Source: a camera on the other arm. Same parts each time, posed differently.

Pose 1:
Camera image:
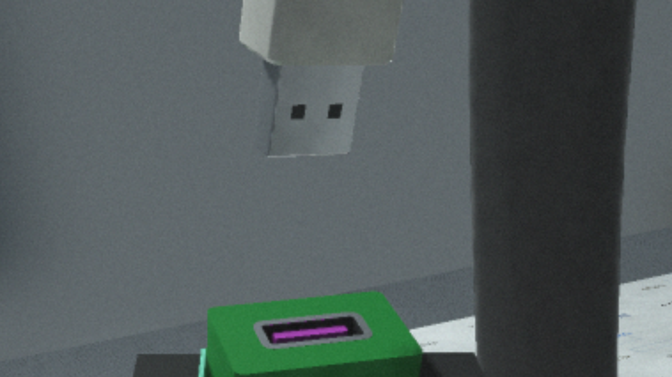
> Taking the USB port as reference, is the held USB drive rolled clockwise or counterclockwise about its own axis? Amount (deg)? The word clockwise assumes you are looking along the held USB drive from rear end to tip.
12° counterclockwise

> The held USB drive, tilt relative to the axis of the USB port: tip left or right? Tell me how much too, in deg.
5° left

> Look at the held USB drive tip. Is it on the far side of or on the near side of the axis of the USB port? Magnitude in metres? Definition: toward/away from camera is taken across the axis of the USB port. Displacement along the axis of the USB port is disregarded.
0.0150 m to the far side

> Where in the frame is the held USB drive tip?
(301, 150)

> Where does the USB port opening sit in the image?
(312, 330)

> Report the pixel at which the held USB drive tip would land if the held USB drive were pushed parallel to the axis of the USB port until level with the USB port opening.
(294, 274)

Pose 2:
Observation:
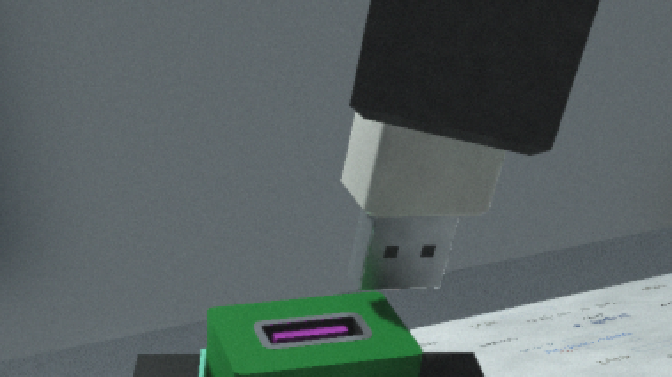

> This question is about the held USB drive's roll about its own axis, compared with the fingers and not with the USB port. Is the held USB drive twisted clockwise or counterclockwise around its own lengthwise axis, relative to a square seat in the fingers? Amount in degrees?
29° counterclockwise

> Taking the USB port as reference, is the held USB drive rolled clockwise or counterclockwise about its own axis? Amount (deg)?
3° counterclockwise

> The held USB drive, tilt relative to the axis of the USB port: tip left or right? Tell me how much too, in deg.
7° left

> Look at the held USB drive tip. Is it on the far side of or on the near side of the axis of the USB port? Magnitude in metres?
0.0116 m to the far side

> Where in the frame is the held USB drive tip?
(393, 281)

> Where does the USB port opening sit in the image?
(312, 330)

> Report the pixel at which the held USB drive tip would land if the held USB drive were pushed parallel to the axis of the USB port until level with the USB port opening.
(392, 293)

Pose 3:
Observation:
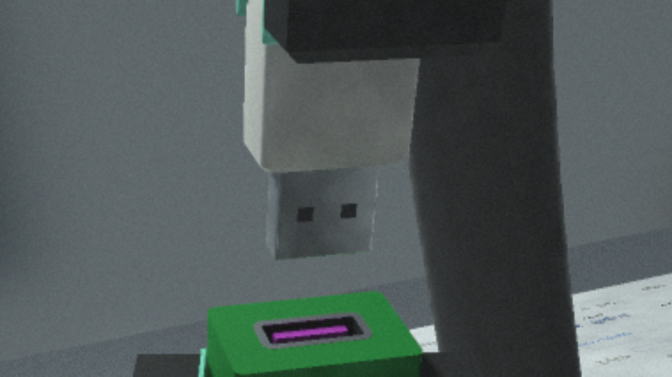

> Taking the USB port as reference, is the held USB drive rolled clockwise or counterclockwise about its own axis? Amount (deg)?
0°

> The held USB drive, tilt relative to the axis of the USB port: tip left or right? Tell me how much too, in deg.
0°

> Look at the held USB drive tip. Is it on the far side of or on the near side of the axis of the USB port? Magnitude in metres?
0.0000 m

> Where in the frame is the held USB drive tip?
(318, 249)

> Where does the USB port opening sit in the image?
(312, 330)

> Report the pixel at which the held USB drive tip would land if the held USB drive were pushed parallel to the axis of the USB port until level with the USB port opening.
(312, 330)

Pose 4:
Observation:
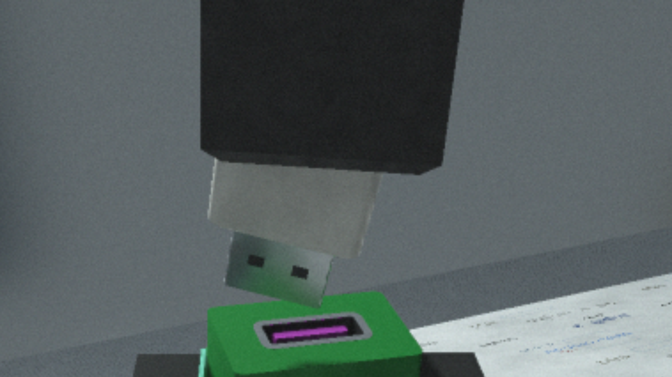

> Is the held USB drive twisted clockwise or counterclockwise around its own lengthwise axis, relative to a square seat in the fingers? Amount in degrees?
4° clockwise

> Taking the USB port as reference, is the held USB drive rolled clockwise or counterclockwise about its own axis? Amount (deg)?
26° clockwise

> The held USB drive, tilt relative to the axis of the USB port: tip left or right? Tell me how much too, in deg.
7° left

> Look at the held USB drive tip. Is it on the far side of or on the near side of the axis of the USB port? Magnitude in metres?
0.0015 m to the near side

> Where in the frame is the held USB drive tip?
(275, 285)

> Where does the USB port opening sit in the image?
(312, 330)

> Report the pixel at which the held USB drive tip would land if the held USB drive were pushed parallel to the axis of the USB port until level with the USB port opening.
(273, 333)

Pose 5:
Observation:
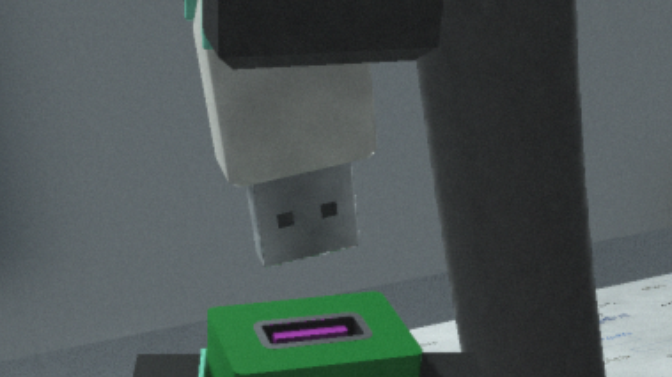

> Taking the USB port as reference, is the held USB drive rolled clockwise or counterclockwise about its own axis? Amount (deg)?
2° clockwise

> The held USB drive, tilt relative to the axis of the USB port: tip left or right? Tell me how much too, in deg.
10° right

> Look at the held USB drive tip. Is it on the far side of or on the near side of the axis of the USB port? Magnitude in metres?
0.0008 m to the far side

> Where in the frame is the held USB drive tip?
(308, 249)

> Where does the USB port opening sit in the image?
(312, 330)

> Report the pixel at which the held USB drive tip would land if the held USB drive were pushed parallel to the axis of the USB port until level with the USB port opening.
(303, 326)

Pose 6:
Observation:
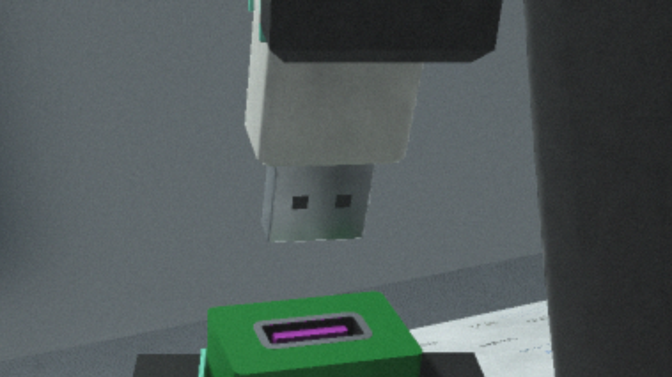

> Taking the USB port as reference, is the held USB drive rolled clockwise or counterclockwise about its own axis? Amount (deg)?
3° clockwise

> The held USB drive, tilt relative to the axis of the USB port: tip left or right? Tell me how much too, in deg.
3° left

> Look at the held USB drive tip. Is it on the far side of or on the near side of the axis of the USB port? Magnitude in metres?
0.0040 m to the far side

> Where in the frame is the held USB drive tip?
(312, 231)

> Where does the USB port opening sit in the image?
(312, 330)

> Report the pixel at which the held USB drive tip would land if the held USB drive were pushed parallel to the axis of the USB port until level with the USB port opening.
(306, 314)

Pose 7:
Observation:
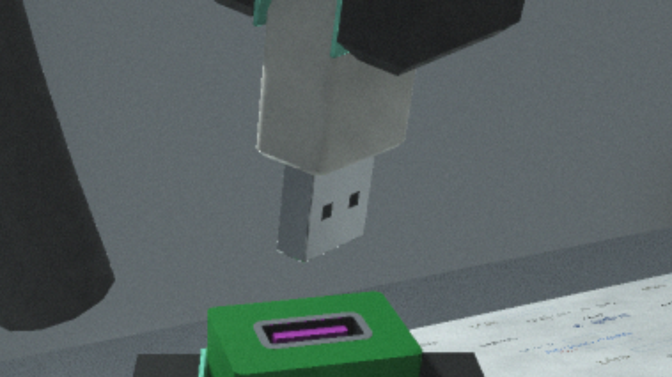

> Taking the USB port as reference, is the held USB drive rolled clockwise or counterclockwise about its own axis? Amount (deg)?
35° counterclockwise

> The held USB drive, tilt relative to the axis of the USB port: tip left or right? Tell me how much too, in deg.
3° left

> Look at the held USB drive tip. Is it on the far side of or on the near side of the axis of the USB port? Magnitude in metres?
0.0021 m to the far side

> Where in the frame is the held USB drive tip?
(320, 243)

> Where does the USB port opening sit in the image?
(312, 330)

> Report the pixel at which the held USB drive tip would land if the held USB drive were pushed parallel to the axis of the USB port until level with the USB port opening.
(314, 321)

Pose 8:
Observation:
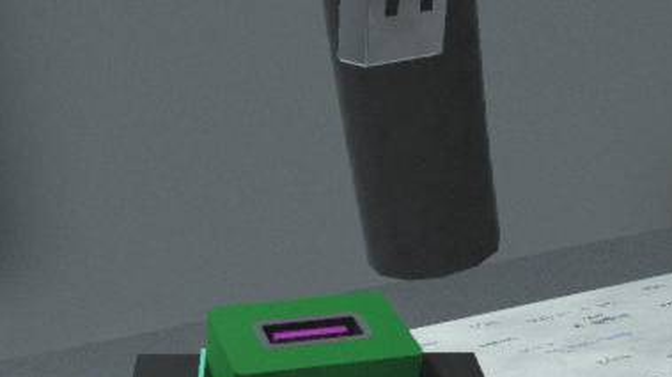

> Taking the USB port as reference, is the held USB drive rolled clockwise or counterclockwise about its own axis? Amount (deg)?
24° counterclockwise

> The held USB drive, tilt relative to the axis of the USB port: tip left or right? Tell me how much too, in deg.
2° right

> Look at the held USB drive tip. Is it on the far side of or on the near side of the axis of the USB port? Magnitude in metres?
0.0017 m to the far side

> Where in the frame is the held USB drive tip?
(390, 57)

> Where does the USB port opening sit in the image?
(312, 330)

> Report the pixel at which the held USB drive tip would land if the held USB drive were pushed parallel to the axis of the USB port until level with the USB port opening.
(363, 327)
